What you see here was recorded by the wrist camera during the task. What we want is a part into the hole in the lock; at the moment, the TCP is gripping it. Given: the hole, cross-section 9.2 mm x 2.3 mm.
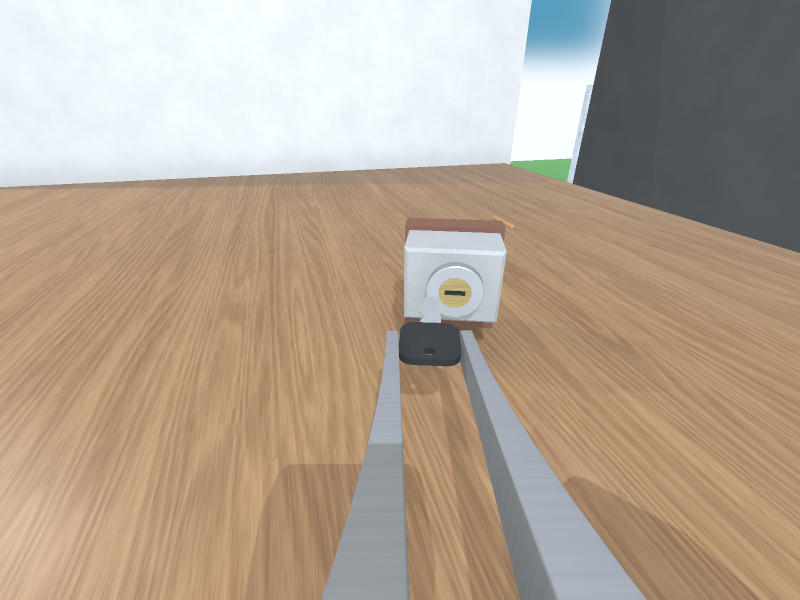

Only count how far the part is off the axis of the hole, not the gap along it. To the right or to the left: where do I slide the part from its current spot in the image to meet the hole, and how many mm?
To the right, 11.0 mm
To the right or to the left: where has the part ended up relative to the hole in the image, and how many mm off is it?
To the left, 11.0 mm
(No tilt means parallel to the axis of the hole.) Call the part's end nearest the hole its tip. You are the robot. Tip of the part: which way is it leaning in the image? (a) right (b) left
b
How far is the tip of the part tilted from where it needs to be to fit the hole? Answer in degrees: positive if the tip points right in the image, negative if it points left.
-3°
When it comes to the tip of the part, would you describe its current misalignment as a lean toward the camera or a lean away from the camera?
Toward
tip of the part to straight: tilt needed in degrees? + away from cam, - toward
+3°
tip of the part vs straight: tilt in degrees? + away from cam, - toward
-3°
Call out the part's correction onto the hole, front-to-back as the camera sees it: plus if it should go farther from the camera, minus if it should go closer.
+0.9 mm
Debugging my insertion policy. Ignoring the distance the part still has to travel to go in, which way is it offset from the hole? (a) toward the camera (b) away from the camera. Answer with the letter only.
a
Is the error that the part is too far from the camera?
No
